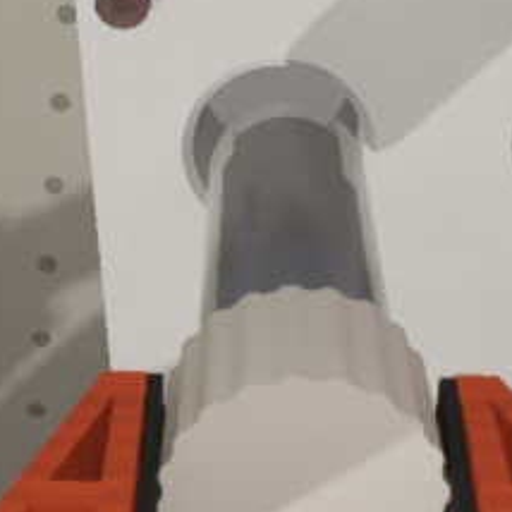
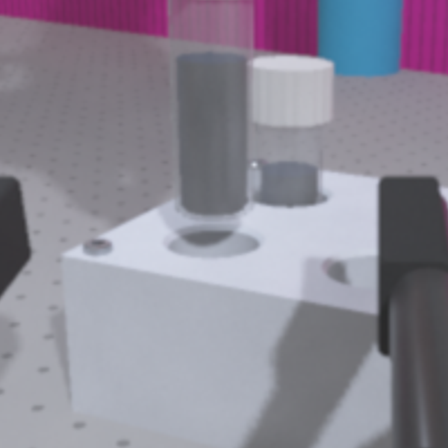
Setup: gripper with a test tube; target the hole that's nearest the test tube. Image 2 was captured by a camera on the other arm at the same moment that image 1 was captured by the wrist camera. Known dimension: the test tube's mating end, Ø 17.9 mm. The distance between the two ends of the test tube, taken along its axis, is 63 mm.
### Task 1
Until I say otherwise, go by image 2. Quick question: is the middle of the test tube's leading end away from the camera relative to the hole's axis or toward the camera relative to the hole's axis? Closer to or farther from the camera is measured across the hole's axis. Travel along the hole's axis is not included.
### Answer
away

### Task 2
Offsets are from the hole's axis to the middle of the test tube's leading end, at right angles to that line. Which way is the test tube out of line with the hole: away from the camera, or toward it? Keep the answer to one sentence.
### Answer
It is out of line away from the camera.

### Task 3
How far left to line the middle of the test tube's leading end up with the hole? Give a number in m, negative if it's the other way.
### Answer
+0.0002

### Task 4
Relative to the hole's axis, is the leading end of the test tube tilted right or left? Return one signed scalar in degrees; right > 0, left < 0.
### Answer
-0.1
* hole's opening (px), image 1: [278, 151]
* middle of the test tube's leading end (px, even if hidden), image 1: [286, 172]
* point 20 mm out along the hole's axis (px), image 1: [281, 222]
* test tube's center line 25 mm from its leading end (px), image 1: [291, 271]
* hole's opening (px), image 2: [214, 240]
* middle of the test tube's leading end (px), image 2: [214, 210]
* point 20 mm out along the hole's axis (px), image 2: [212, 156]
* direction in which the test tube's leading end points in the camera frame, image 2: [-0.04, 0.95, 0.30]
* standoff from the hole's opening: 0.0070 m
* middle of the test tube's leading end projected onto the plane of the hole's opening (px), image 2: [215, 238]
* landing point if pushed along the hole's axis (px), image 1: [285, 149]

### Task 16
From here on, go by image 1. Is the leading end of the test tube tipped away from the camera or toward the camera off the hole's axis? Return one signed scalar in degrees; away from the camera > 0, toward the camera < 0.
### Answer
-0.1
